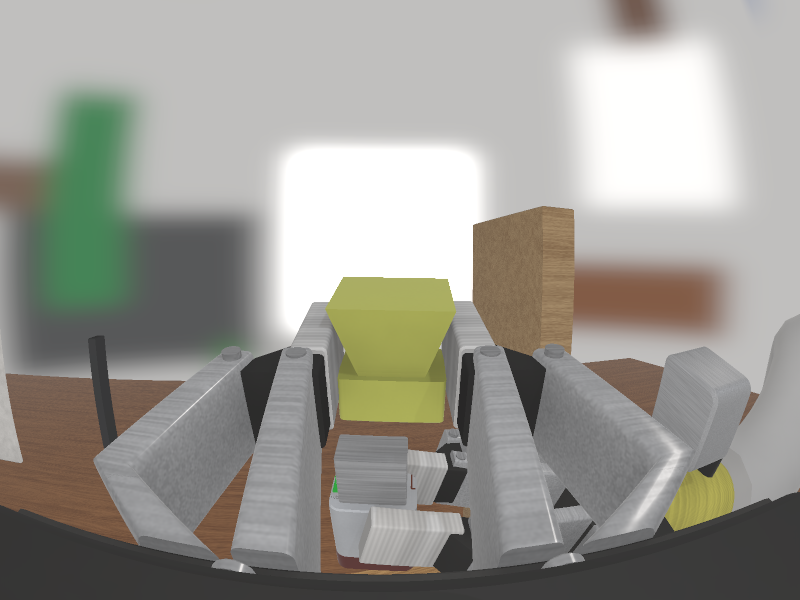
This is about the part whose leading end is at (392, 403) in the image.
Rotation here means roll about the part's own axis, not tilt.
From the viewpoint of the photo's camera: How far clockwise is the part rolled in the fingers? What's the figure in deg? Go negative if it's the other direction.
+3
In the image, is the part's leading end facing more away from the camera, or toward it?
away
